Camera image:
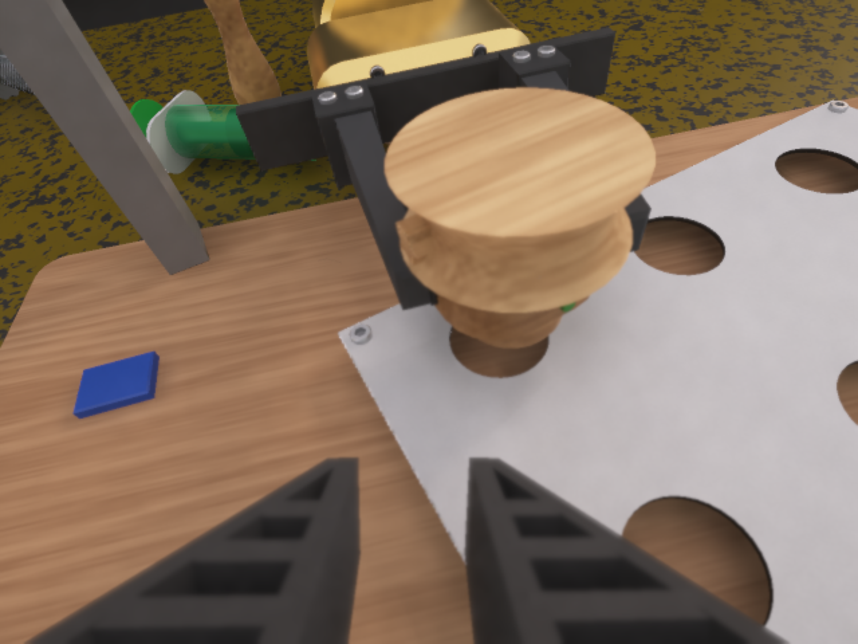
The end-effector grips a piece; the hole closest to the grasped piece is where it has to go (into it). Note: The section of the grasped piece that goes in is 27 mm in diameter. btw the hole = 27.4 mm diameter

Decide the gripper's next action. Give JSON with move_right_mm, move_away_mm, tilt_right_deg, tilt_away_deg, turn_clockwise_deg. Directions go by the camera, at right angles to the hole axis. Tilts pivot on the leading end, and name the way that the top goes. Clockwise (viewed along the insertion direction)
{"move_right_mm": -2.7, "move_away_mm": -1.3, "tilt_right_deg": 0, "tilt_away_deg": 0, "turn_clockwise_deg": 0}
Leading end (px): [509, 308]
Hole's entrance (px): [498, 336]
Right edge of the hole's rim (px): [549, 337]
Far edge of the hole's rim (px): [499, 299]
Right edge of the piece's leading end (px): [559, 309]
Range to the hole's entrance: 13.2 cm
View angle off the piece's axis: 41°
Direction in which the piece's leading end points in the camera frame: [0.09, 0.62, 0.78]
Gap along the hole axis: 10.1 mm
